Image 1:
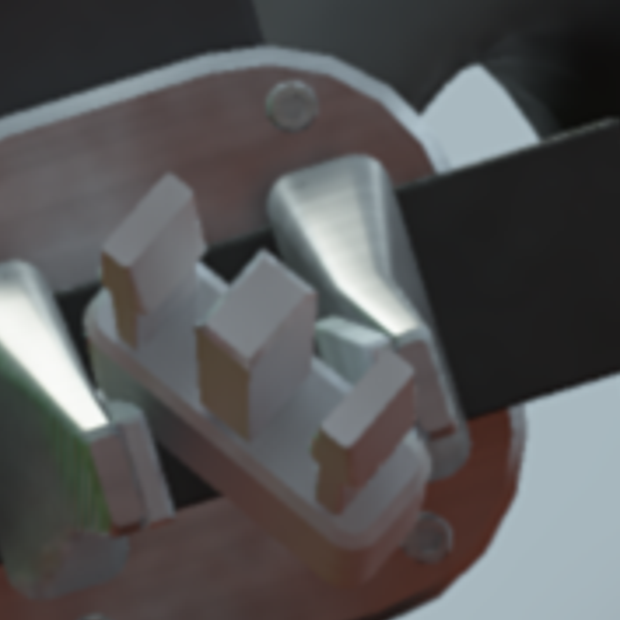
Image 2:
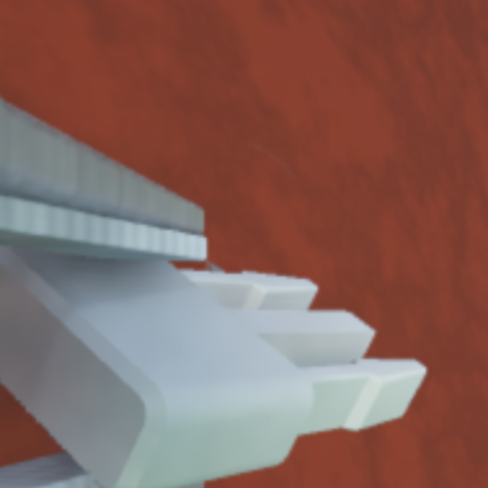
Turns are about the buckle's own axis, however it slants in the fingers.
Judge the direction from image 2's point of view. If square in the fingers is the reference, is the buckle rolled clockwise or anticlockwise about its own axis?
Clockwise
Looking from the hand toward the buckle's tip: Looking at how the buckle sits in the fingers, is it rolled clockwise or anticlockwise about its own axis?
Clockwise
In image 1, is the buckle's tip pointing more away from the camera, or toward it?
Toward
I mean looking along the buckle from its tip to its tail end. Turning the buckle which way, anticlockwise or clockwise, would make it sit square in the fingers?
Clockwise
